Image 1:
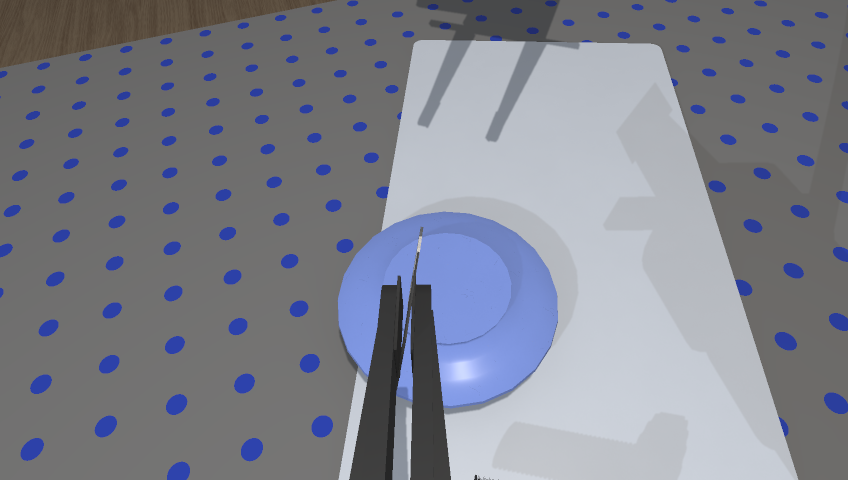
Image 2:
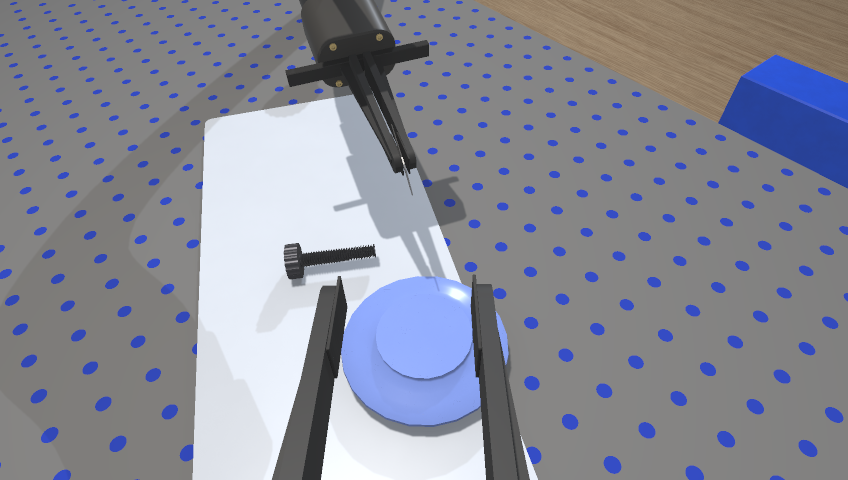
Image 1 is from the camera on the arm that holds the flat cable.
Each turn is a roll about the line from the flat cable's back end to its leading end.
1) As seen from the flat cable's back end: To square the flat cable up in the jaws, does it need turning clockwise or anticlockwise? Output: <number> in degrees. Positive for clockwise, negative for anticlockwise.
-9
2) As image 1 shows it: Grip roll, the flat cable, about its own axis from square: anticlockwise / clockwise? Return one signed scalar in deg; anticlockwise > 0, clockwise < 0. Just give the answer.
-9
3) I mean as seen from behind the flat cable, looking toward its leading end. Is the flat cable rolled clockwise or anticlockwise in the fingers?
clockwise
